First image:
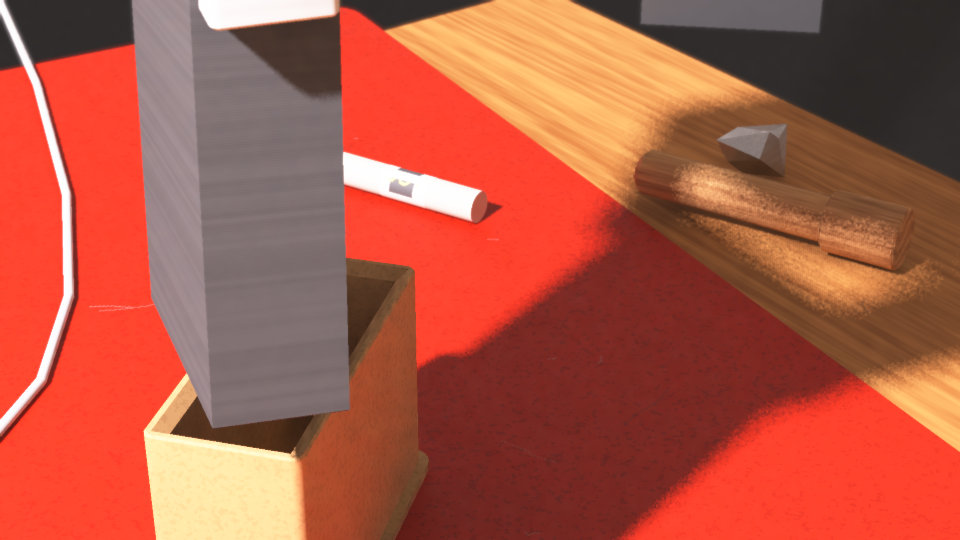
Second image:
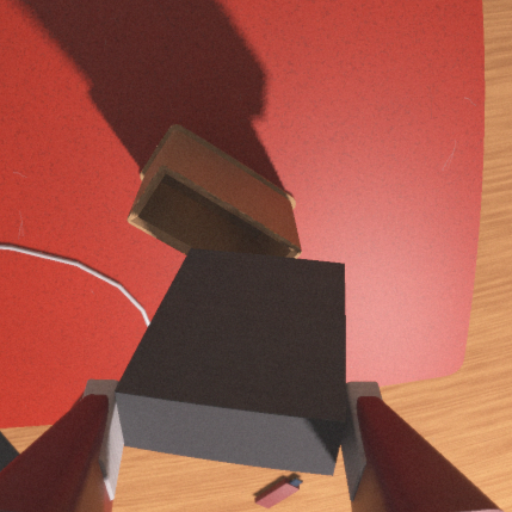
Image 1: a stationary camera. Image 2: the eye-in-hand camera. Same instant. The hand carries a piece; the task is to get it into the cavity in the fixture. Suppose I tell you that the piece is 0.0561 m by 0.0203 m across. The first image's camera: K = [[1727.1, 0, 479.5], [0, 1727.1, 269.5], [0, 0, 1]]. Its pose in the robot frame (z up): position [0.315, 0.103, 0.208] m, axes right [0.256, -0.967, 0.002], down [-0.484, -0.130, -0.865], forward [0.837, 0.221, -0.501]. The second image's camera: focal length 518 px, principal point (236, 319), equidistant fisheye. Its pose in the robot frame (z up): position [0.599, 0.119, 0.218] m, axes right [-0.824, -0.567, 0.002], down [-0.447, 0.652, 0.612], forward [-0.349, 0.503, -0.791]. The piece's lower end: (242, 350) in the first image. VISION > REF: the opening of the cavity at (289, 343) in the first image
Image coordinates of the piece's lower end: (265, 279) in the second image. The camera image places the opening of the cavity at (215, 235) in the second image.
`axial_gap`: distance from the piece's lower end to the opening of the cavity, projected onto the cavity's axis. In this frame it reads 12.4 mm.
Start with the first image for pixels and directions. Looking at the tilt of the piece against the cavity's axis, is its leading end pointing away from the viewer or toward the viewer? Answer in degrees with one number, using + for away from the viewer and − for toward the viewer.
-10.3
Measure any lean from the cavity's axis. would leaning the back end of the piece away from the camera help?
no
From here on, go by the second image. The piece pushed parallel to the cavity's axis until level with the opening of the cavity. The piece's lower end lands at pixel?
(263, 261)
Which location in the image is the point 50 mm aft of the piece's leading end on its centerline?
(244, 363)
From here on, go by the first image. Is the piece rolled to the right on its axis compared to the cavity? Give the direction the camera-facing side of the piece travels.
yes
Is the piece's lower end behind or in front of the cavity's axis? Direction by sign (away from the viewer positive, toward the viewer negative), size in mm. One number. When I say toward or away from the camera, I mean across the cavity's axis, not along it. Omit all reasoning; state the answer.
-20.5
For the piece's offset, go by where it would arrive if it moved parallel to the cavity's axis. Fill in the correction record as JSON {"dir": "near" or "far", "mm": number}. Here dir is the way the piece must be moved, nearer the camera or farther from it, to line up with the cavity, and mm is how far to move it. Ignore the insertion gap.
{"dir": "far", "mm": 20.5}
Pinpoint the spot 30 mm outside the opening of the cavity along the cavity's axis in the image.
(279, 190)
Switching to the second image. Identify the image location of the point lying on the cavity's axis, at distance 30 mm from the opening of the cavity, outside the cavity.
(212, 279)
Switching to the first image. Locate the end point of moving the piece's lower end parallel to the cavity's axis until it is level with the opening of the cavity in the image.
(247, 414)
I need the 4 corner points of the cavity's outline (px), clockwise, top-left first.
(289, 258), (395, 272), (289, 445), (167, 426)
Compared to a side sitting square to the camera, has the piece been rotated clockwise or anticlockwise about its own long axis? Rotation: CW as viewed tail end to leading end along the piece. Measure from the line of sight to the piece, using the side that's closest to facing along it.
anticlockwise
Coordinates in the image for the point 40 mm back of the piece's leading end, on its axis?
(231, 106)
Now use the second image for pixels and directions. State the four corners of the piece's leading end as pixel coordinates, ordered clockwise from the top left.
(190, 248), (344, 263), (337, 310), (192, 295)
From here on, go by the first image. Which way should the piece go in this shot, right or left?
It should go right.
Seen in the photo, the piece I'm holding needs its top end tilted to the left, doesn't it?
Yes
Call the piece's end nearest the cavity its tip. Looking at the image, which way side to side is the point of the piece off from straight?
Left
